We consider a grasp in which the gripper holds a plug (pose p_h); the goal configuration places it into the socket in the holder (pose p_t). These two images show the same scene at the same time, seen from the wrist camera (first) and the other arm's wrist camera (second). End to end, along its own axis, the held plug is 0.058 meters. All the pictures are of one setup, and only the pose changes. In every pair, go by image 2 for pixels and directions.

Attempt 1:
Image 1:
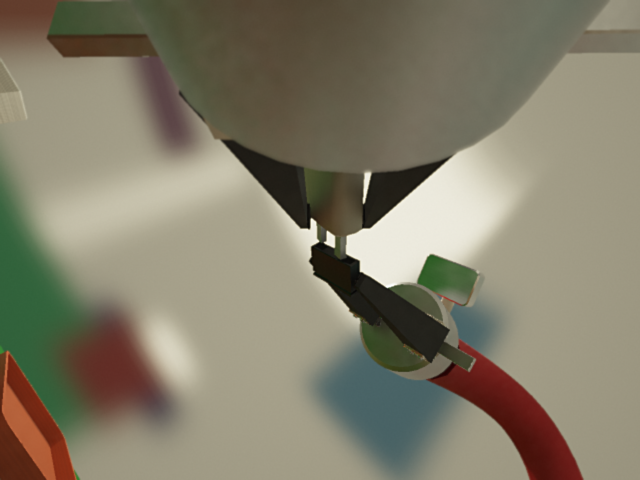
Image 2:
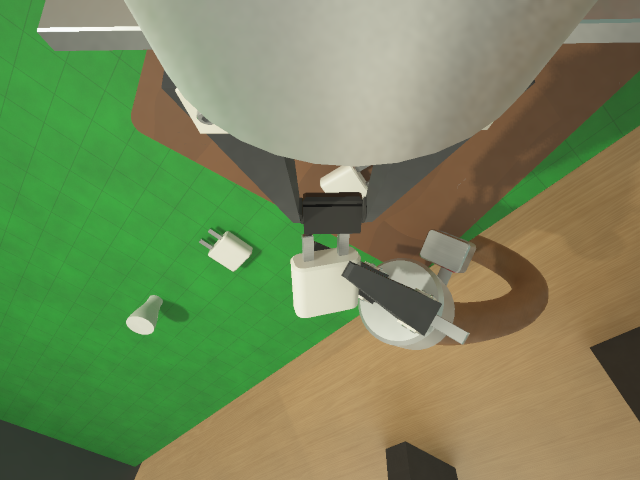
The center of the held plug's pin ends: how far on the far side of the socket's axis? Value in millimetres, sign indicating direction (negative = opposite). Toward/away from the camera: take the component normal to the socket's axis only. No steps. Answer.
-1.0
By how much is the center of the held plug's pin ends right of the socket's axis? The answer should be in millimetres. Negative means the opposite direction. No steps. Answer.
-3.8
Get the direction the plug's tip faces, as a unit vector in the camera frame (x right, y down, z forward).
[-0.01, -0.84, -0.54]

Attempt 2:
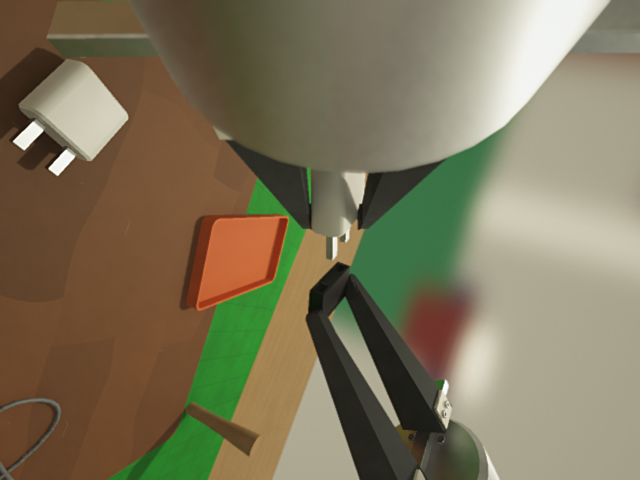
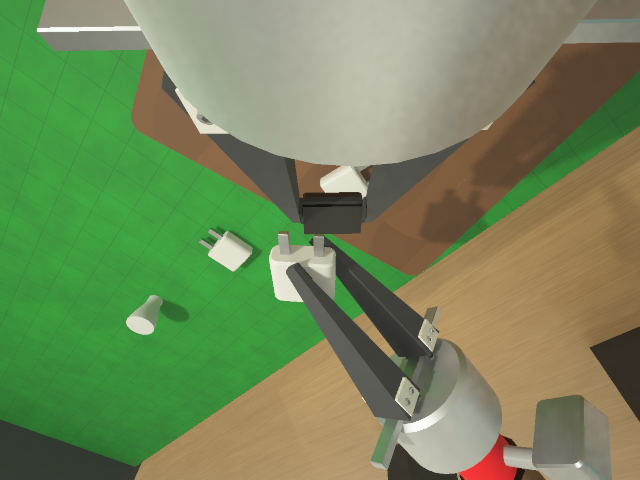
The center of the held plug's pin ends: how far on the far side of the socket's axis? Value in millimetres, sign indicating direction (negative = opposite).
6.4
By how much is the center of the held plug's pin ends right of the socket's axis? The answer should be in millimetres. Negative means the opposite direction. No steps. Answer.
-18.9
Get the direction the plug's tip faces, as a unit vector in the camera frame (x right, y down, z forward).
[-0.02, -0.73, -0.68]
